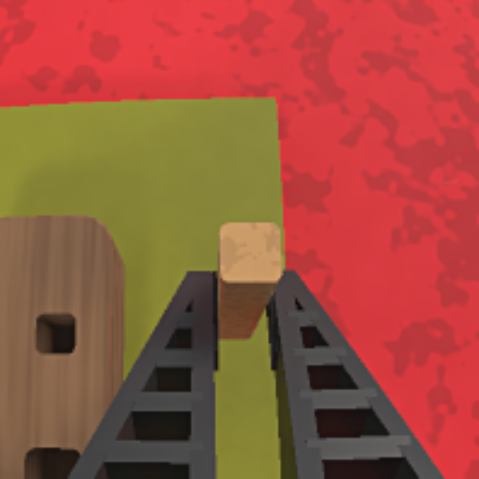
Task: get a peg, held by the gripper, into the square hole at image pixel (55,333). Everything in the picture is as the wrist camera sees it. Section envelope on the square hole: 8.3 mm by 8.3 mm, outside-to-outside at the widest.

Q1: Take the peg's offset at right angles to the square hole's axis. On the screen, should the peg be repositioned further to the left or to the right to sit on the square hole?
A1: It should be repositioned further to the left.

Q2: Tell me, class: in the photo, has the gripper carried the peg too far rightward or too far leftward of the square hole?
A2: It has carried it too far rightward.

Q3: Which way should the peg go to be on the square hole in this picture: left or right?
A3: left

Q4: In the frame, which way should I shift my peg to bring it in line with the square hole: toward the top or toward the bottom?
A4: bottom

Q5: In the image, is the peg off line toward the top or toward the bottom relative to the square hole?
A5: Toward the top

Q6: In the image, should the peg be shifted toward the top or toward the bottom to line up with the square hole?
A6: Toward the bottom
